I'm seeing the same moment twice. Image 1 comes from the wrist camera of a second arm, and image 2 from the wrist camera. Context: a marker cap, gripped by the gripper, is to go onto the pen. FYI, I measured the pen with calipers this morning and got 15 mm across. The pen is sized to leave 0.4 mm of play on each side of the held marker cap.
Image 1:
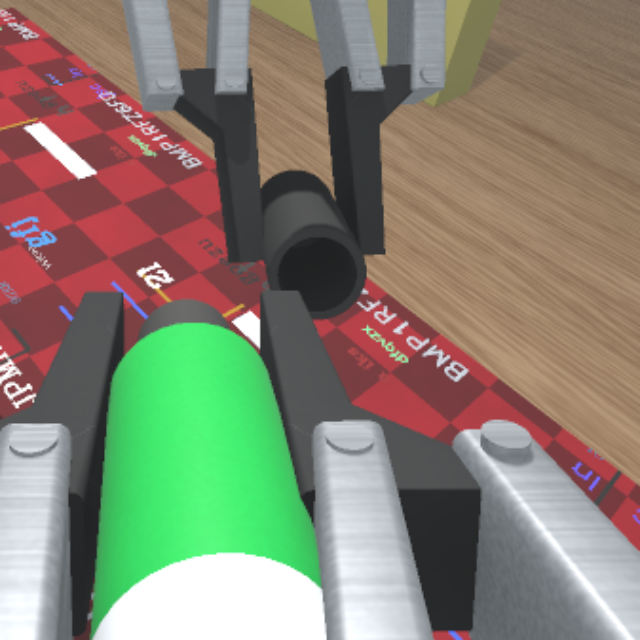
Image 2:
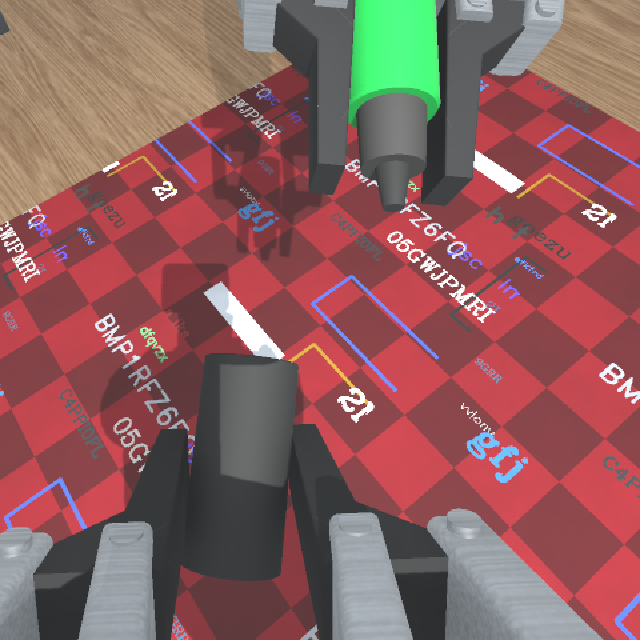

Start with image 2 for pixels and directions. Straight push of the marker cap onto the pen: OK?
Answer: Not yet. Tilt the marker cap's back end 4° right, pivoting on its leading end. Move the marker cap 29.2 mm right and 3.8 mm to the near side. Then guide it straight on.
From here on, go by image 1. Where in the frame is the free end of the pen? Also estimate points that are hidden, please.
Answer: (181, 315)
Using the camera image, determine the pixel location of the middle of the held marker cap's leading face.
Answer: (317, 274)
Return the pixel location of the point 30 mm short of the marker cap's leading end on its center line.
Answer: (298, 221)
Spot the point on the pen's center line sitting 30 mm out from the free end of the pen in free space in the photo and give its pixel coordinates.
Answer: (174, 243)
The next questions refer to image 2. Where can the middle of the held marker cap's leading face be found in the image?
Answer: (251, 360)
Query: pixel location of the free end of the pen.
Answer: (393, 208)
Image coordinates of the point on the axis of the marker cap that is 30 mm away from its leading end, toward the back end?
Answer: (235, 512)
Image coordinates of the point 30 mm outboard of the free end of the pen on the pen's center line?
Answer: (397, 351)
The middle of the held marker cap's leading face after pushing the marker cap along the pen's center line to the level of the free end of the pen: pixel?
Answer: (256, 216)
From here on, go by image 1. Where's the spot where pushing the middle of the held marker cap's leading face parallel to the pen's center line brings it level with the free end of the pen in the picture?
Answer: (361, 357)
